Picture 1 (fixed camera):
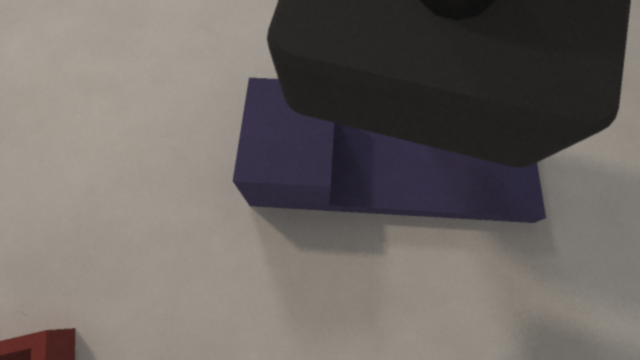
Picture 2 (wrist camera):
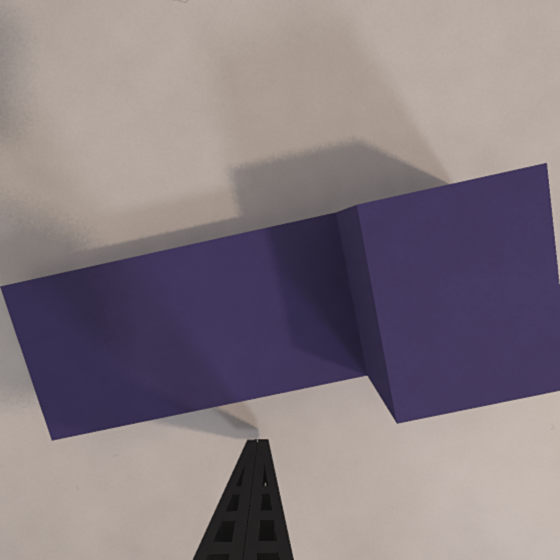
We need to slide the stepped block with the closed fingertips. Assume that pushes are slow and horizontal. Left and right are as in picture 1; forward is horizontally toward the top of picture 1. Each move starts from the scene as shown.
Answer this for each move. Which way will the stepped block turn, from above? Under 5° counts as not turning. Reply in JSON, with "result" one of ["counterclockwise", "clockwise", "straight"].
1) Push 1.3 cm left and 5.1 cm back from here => {"result": "clockwise"}
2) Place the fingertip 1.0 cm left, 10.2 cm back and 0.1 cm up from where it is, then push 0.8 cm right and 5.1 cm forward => {"result": "counterclockwise"}
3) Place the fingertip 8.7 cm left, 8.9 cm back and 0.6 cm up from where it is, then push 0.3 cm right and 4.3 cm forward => {"result": "clockwise"}
